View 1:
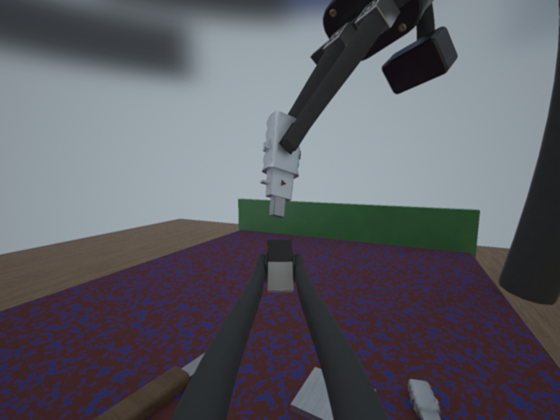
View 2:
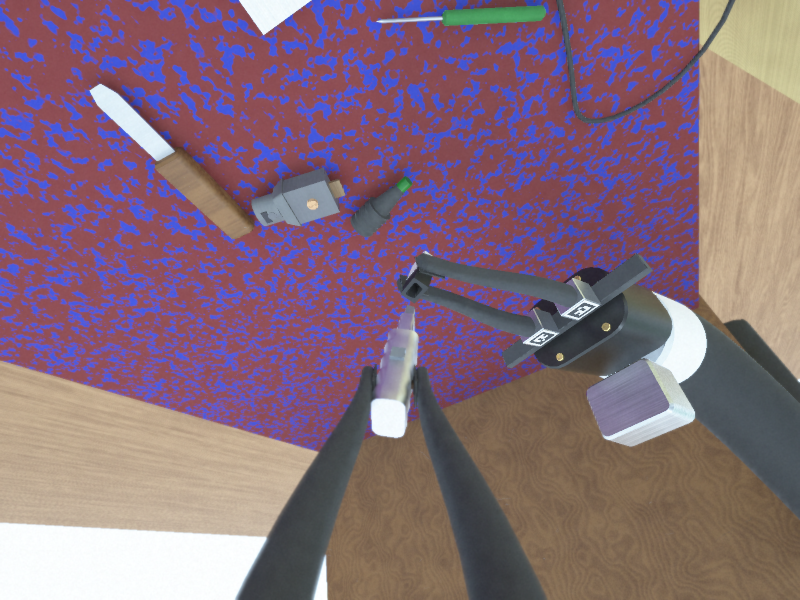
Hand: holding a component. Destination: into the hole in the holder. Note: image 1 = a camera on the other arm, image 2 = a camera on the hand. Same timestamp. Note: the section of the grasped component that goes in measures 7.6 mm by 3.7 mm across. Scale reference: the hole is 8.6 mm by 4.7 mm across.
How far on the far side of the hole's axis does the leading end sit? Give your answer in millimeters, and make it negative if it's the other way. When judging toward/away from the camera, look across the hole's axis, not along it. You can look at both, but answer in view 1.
-2.1

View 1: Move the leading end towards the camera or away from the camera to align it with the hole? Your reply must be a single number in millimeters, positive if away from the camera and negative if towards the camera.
+2.1

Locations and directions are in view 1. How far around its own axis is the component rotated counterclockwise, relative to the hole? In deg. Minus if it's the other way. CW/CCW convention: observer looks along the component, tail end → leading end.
+30.7

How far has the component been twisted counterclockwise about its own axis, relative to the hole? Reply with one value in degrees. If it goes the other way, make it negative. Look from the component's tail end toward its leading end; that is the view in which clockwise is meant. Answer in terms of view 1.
+30.7

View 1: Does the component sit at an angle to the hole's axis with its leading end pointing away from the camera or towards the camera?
Away

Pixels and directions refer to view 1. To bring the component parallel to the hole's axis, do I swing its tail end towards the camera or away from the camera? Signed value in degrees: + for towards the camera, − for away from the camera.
-3.7

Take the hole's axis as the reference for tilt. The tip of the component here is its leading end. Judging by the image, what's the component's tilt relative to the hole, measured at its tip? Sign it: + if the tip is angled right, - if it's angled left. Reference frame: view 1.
-5.3°

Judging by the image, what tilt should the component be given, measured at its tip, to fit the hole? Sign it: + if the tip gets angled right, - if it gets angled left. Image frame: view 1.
5.3°
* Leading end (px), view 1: (277, 216)
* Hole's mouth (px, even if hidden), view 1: (279, 241)
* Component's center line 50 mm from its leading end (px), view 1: (284, 128)
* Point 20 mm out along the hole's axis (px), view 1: (278, 203)
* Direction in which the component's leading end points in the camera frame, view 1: [-0.07, 0.96, -0.27]
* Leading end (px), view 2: (410, 312)
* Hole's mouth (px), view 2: (414, 290)
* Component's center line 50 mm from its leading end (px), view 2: (390, 405)
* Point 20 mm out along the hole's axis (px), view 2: (403, 319)
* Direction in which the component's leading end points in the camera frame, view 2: [0.15, -0.57, 0.81]
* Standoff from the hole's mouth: 12.6 mm
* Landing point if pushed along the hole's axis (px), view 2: (416, 294)
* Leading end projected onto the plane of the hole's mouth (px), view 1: (277, 240)

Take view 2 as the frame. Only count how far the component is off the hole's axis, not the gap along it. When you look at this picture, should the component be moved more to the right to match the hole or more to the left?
left

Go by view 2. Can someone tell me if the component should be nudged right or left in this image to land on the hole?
It should be nudged left.
